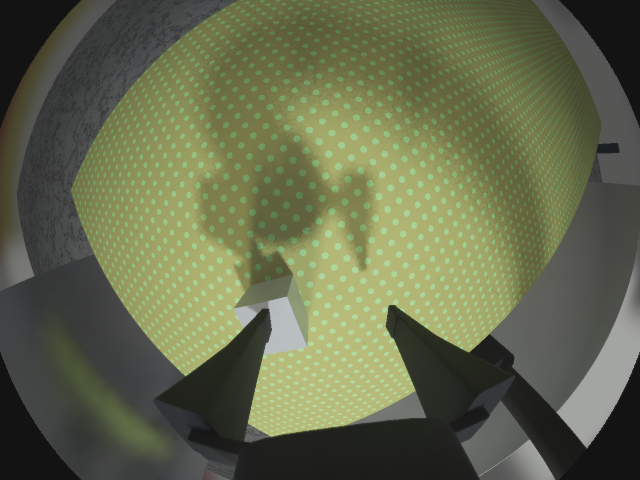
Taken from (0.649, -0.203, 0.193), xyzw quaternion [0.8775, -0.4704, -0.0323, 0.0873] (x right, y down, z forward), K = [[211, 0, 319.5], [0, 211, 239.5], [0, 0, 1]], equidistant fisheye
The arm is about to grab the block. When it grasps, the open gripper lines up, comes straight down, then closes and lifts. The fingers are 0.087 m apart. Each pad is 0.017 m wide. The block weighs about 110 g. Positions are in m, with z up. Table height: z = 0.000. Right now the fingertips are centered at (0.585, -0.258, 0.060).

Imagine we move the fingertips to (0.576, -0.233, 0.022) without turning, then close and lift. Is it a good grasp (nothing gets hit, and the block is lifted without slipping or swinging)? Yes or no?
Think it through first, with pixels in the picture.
Open fingertips: (250, 290) and (346, 290)
Their height above the table: 0.022 m
Way in: a finger hits the block at (236, 314).
Answer: No

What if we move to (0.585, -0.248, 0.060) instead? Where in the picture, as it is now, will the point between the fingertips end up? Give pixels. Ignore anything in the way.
(317, 313)

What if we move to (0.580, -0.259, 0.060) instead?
(326, 325)

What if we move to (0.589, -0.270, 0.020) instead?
(339, 300)

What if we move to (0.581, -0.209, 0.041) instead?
(272, 280)
